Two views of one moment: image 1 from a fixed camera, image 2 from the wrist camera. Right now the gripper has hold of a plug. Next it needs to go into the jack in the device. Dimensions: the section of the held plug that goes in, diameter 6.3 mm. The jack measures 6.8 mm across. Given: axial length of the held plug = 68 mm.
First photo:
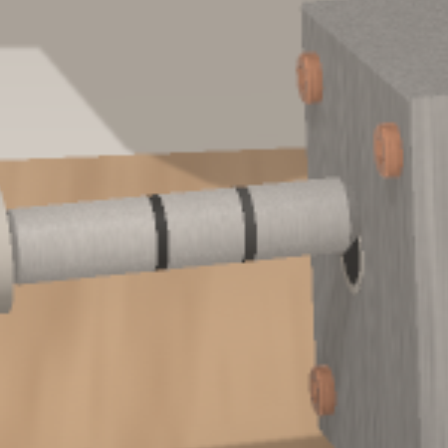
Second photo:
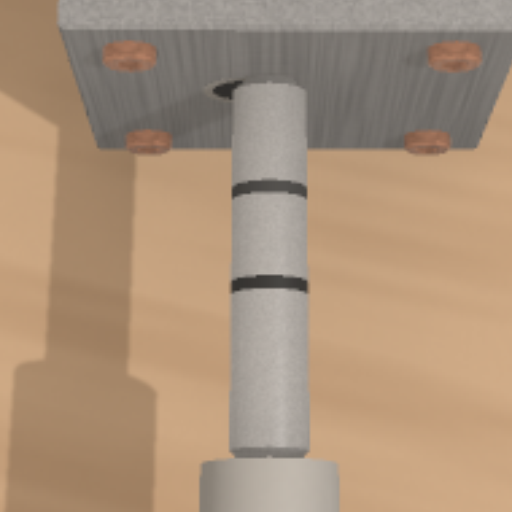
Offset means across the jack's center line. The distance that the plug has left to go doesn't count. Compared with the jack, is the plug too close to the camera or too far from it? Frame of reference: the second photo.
Too close

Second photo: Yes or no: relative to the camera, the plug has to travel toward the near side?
No

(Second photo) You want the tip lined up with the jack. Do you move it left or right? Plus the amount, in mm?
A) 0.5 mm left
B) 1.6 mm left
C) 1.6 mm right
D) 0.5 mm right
B
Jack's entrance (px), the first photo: (350, 245)
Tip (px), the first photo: (351, 213)
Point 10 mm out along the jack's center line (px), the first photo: (235, 257)
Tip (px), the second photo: (269, 82)
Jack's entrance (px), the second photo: (250, 90)
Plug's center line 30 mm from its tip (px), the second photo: (269, 464)
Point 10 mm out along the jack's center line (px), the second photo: (250, 207)
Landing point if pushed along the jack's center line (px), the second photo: (269, 80)
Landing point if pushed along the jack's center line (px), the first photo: (353, 213)

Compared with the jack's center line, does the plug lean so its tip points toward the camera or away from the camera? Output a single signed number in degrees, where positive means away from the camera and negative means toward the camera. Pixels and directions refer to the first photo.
0.0
